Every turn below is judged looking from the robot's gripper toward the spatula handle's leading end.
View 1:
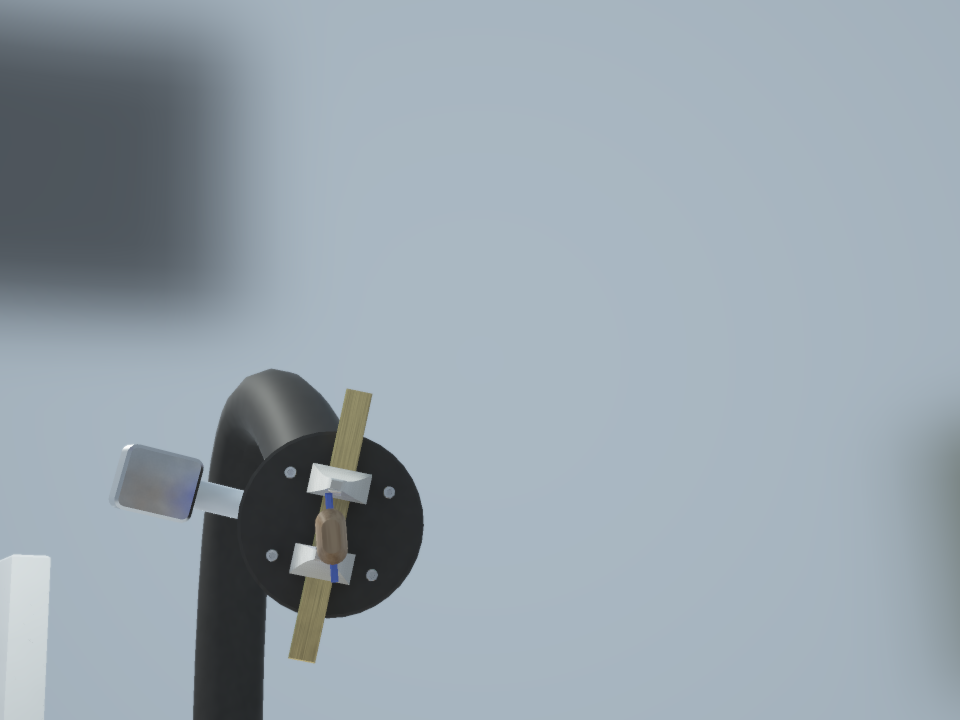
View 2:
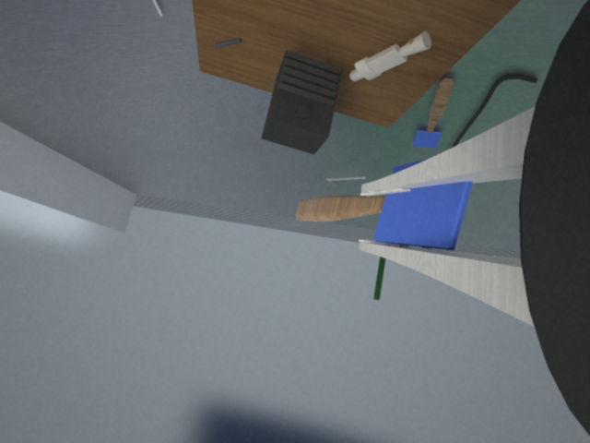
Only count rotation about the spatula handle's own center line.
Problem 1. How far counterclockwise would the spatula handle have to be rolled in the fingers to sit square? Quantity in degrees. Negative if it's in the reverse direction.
16
